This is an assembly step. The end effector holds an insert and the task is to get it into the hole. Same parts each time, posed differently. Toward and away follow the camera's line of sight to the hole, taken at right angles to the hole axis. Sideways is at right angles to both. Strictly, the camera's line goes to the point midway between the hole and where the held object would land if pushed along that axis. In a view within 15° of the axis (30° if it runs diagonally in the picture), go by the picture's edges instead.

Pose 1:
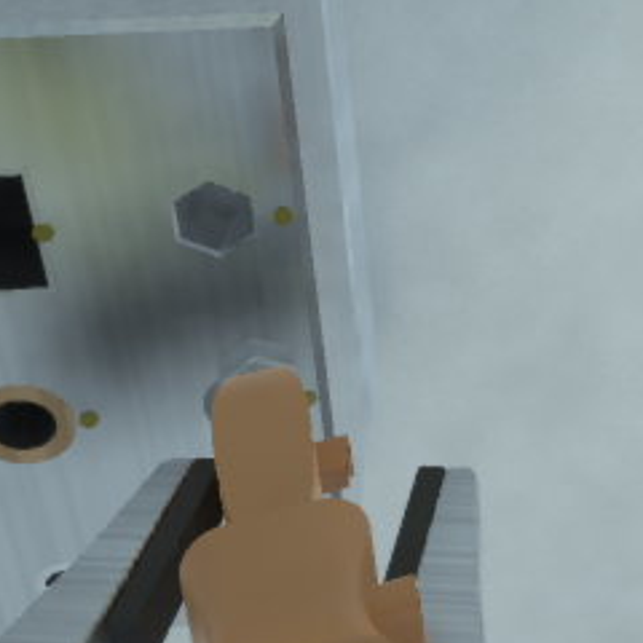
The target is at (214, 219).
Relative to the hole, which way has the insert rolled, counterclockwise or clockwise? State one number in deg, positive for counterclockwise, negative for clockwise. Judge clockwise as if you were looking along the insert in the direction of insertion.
1.5
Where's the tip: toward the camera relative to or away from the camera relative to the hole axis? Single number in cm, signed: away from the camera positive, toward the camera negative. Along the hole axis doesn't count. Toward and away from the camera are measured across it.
0.9
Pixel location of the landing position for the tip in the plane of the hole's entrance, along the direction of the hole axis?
(272, 299)
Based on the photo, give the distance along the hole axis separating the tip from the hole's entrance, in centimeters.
1.2 cm

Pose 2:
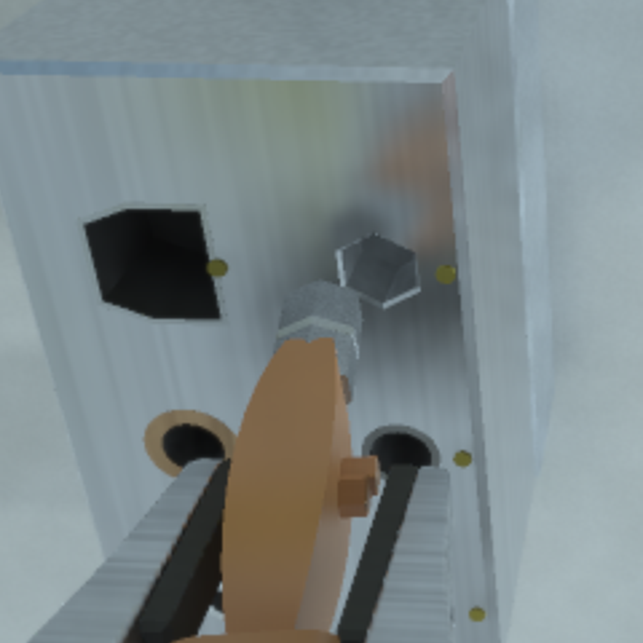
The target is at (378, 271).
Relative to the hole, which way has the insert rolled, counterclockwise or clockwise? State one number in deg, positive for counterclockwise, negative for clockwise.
-2.6
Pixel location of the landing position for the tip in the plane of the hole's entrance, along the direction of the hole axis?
(342, 268)
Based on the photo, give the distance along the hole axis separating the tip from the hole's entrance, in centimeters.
0.6 cm

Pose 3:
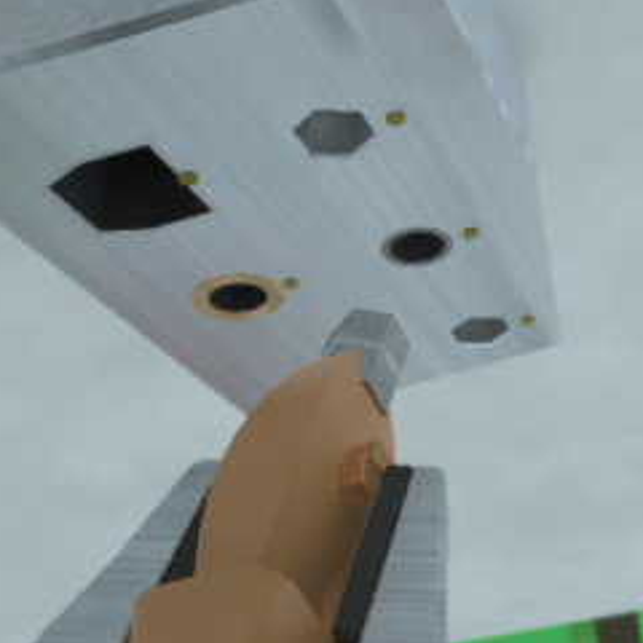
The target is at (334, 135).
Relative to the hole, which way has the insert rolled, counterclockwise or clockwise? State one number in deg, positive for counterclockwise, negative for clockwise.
6.5
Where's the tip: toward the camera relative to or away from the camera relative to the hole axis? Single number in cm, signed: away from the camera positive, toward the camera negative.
0.5
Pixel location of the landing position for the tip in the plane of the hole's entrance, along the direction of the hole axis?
(365, 163)
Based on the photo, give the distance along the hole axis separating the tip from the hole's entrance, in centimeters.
2.1 cm

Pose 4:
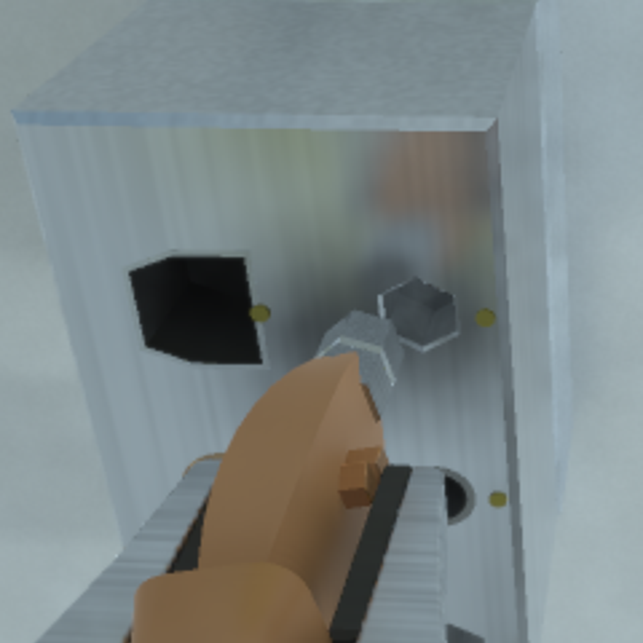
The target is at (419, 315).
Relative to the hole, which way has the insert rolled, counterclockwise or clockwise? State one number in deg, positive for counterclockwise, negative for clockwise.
12.5
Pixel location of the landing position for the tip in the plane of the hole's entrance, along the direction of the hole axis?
(379, 309)
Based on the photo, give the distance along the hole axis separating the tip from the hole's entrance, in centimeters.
0.5 cm

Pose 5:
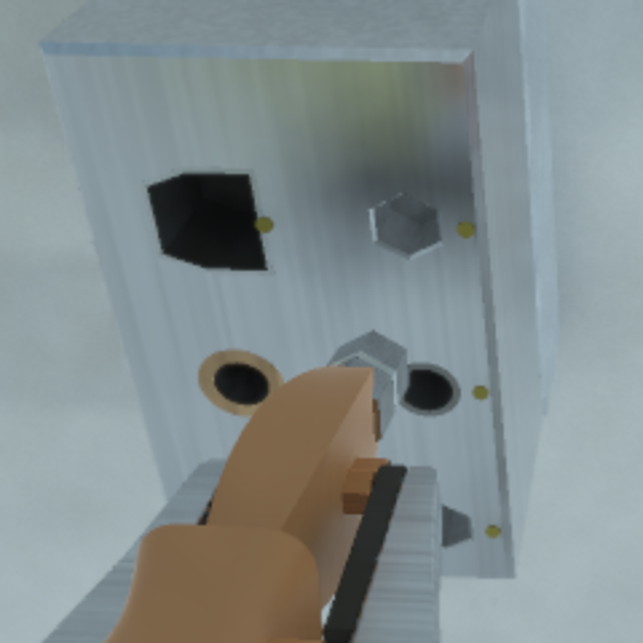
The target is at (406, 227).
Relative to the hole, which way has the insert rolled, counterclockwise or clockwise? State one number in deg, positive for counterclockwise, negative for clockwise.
0.0
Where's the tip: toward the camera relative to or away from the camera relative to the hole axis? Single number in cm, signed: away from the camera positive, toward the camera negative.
0.2
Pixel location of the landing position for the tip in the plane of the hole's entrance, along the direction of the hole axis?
(420, 243)
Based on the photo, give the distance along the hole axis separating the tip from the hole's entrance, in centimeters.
2.0 cm

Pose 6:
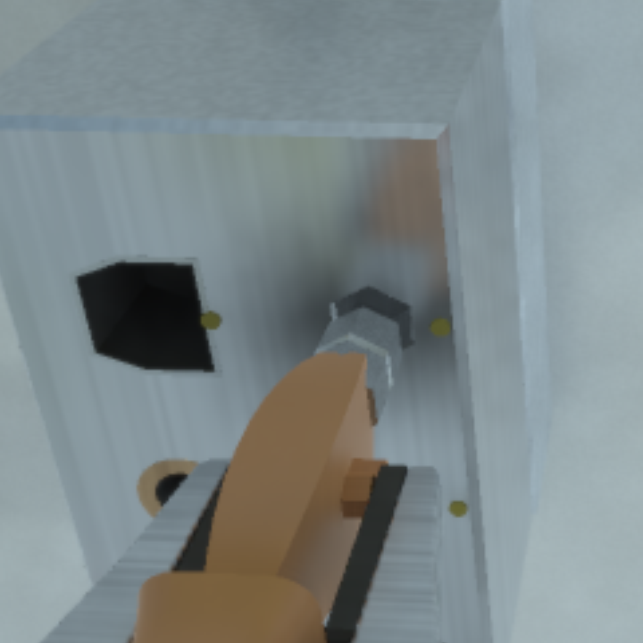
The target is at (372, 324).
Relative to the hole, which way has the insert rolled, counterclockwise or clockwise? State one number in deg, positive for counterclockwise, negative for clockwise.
0.0
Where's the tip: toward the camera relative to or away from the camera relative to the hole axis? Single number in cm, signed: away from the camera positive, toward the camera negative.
0.0
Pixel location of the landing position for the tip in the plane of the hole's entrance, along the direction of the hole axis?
(372, 324)
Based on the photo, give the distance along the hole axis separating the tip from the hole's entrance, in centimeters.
0.2 cm

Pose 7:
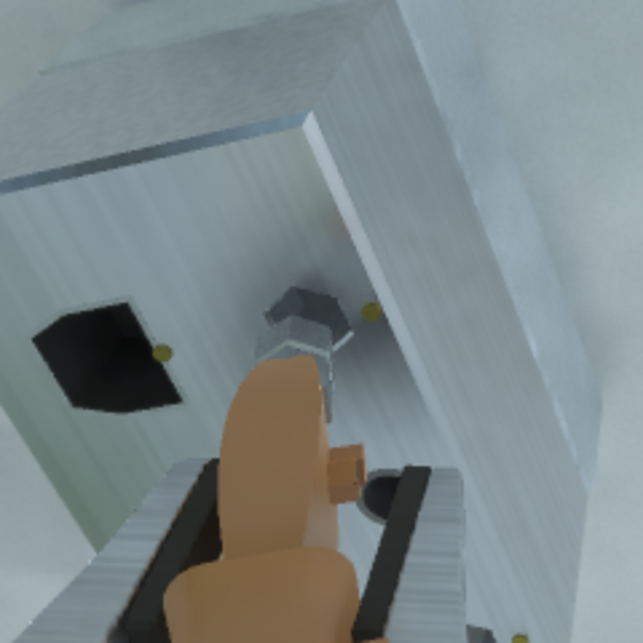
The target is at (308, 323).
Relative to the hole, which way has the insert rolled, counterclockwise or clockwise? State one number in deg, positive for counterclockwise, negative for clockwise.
-15.0
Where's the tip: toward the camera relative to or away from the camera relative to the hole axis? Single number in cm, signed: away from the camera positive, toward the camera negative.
0.0
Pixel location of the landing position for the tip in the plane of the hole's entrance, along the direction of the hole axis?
(308, 323)
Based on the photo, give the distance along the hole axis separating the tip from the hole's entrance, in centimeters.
0.4 cm

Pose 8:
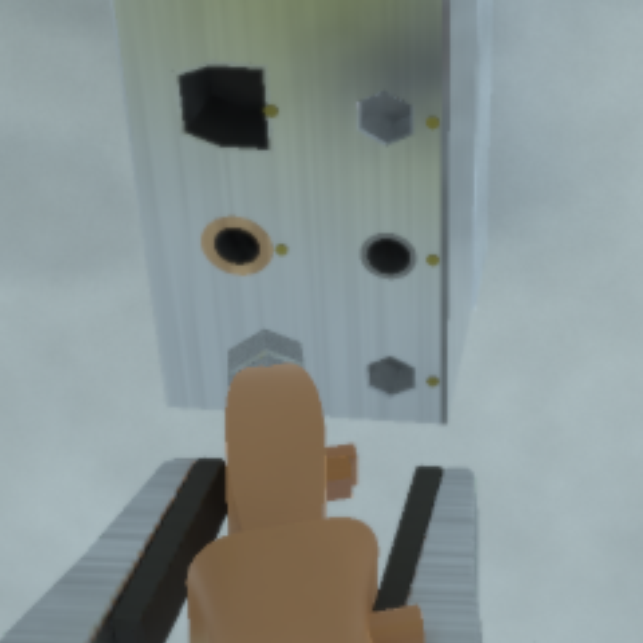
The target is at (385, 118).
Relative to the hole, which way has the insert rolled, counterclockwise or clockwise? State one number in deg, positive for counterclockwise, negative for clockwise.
-1.6
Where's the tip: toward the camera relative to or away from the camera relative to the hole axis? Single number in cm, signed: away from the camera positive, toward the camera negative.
-0.4
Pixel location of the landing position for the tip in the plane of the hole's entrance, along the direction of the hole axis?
(384, 92)
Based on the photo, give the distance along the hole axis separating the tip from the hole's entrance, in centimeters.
5.6 cm
